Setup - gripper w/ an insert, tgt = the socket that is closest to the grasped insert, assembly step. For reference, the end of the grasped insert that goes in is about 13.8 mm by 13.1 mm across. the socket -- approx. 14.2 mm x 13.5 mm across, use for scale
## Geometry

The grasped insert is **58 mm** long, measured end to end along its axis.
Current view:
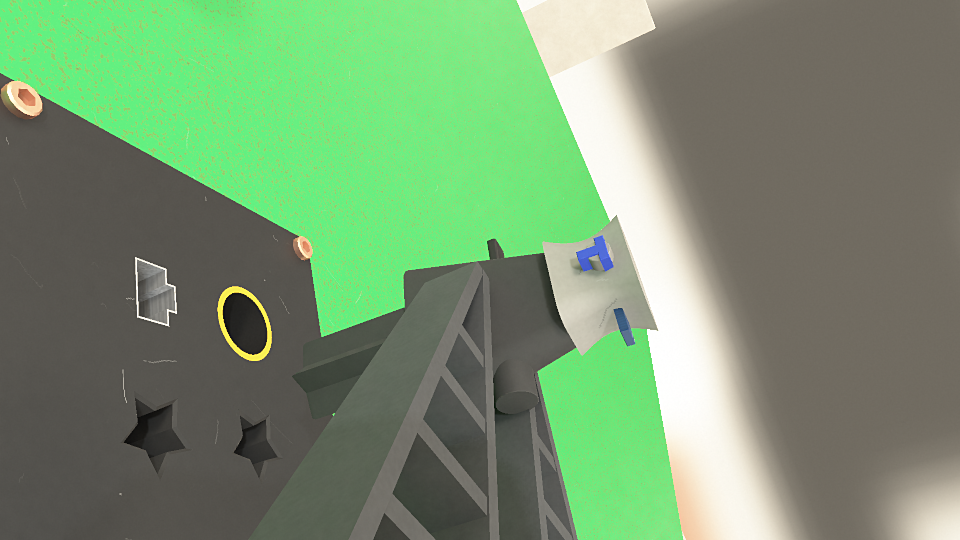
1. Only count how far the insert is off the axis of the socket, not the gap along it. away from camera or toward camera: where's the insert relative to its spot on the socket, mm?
away from camera, 4 mm
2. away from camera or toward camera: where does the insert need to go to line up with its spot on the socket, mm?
toward camera, 4 mm
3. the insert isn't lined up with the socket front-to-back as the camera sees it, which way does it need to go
forward, toward the camera
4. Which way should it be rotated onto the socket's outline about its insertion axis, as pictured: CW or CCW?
CCW
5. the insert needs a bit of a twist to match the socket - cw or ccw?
ccw
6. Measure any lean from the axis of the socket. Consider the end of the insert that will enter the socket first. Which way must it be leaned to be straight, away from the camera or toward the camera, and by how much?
Away from the camera, 3°
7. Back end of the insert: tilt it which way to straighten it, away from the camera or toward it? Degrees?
Toward the camera, 3°
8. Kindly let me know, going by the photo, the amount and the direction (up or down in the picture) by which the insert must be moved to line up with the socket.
Up, 2 mm
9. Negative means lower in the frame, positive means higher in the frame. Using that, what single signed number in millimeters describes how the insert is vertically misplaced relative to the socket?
-2 mm
